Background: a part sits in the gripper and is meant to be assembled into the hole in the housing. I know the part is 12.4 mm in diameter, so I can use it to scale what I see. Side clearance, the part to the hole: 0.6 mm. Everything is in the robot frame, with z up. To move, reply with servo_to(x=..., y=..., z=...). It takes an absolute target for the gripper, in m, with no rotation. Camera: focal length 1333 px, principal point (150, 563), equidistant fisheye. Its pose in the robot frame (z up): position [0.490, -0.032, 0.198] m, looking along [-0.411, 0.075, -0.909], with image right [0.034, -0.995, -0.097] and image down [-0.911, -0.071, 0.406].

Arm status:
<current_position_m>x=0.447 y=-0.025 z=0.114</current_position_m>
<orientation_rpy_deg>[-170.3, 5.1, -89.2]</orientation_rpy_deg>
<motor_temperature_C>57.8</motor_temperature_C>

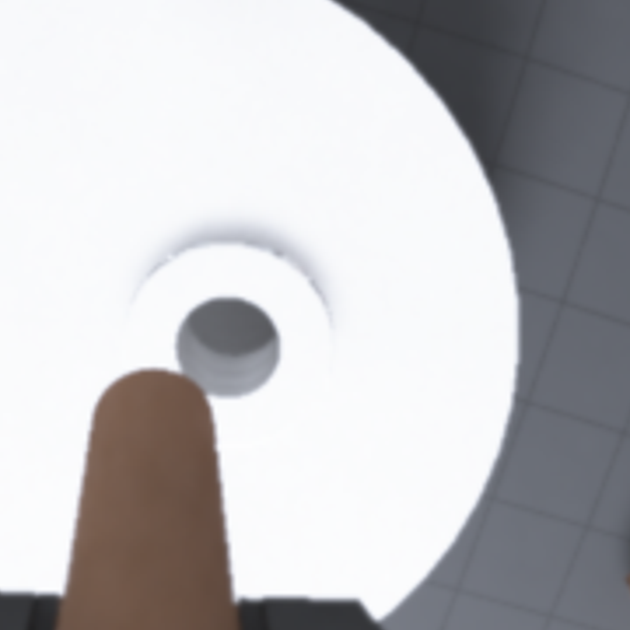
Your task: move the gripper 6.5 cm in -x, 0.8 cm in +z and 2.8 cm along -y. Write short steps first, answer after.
Now at x=0.447 y=-0.025 z=0.114
Move by x=-0.065 y=-0.028 z=0.008
x: 0.447 - 0.065 = 0.382
y: -0.025 - 0.028 = -0.053
z: 0.114 + 0.008 = 0.122
=> servo_to(x=0.382, y=-0.053, z=0.122)
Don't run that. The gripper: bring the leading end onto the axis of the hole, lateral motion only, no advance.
servo_to(x=0.445, y=-0.031, z=0.114)
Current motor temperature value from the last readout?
57.8 C
